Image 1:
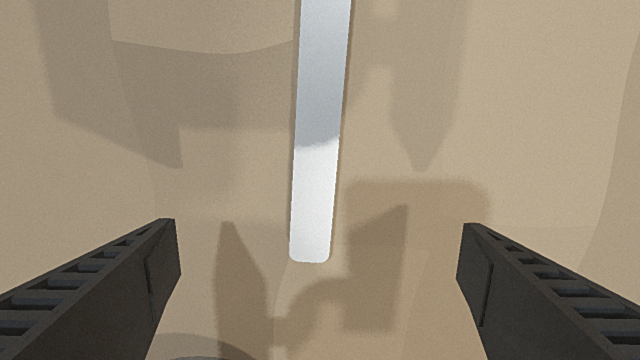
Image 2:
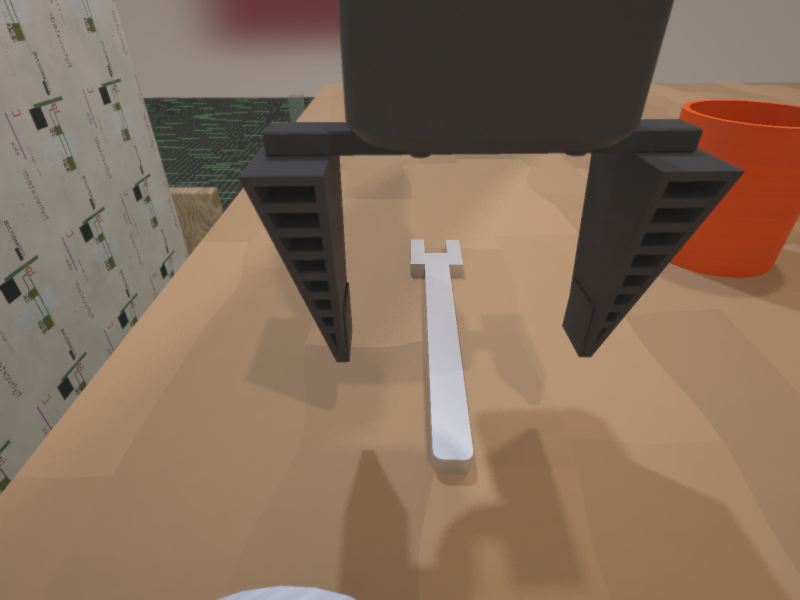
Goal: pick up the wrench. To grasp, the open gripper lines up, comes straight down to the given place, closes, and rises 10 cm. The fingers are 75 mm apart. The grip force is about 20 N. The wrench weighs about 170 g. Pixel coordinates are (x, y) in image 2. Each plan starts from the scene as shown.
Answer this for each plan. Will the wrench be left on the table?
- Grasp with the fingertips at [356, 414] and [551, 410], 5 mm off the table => No
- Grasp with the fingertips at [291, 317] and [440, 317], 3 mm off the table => Yes
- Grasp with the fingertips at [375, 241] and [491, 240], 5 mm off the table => No
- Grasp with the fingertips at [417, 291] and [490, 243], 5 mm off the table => Yes
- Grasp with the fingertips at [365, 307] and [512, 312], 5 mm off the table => No
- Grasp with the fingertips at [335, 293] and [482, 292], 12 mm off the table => Yes
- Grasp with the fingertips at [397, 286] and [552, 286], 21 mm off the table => Yes
